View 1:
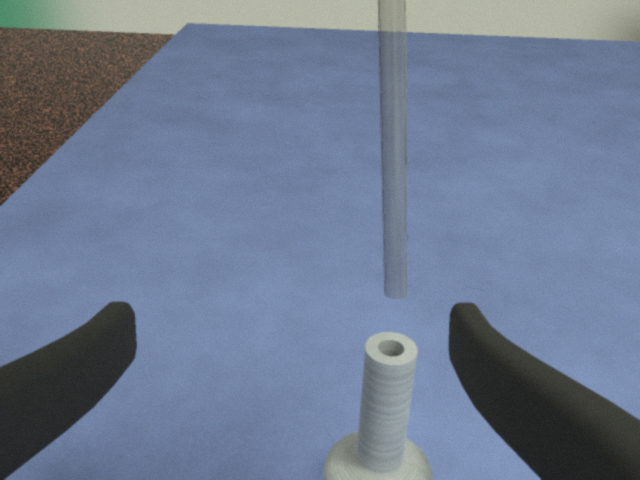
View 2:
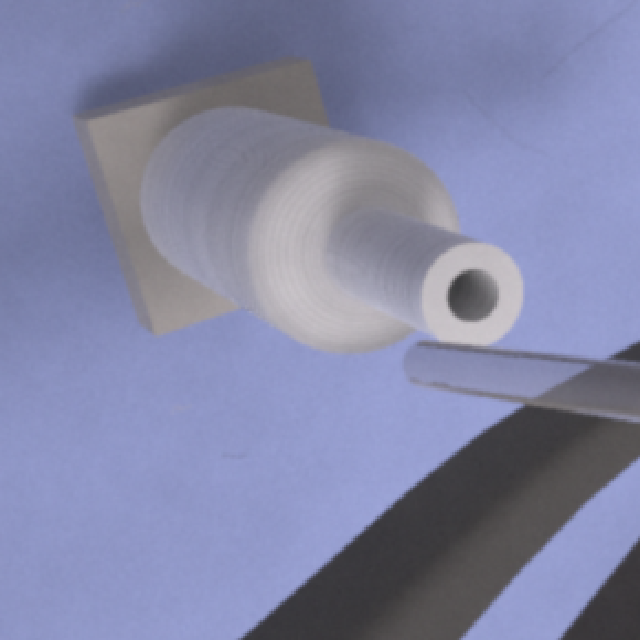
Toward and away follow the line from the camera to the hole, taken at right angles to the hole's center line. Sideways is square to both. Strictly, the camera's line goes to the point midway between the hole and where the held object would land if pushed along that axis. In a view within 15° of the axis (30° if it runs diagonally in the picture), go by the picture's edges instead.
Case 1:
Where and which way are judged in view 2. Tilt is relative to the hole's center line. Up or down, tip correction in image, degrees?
Up 8.7°

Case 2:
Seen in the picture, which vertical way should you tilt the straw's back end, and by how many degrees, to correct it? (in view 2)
Down, 8.7°

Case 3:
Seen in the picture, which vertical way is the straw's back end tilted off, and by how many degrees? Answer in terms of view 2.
Up, 8.7°

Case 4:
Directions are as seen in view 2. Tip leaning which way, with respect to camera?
Toward the camera.

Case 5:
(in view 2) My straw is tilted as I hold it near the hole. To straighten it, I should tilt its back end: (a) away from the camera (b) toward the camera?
b

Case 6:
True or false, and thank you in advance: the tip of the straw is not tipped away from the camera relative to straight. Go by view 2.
True

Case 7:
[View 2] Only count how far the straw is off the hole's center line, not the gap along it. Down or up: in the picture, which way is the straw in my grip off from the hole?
down

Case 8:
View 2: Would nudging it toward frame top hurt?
No

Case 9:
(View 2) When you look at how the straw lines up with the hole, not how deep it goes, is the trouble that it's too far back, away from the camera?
No

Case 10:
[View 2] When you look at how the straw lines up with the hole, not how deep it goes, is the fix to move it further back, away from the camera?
Yes
